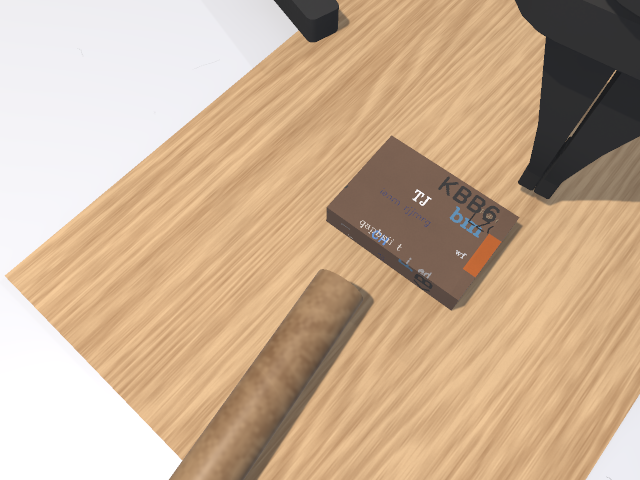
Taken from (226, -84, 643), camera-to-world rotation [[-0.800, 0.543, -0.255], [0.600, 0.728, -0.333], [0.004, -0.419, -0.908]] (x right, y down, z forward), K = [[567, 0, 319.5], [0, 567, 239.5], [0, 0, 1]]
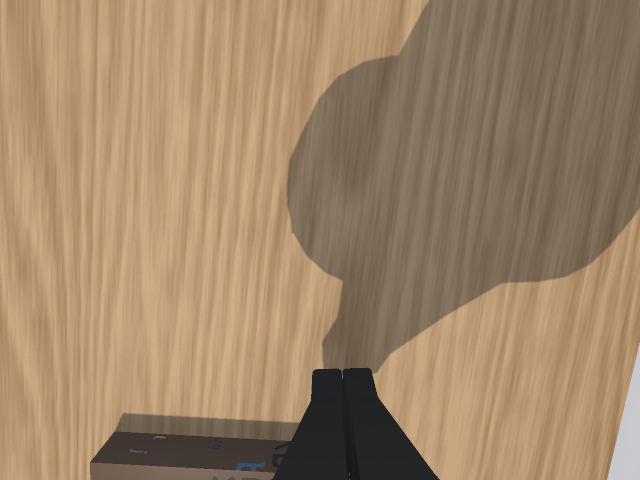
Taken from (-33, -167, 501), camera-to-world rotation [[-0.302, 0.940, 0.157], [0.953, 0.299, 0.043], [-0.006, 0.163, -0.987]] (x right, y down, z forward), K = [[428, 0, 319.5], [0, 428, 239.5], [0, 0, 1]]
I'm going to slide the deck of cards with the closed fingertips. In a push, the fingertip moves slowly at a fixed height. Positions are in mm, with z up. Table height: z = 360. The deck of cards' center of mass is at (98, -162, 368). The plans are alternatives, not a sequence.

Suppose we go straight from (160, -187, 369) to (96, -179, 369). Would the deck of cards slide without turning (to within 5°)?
No.

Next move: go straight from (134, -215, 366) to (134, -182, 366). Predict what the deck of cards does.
It slides, and turns counterclockwise by about 20° (seen from above).

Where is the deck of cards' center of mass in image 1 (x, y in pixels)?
(420, 219)
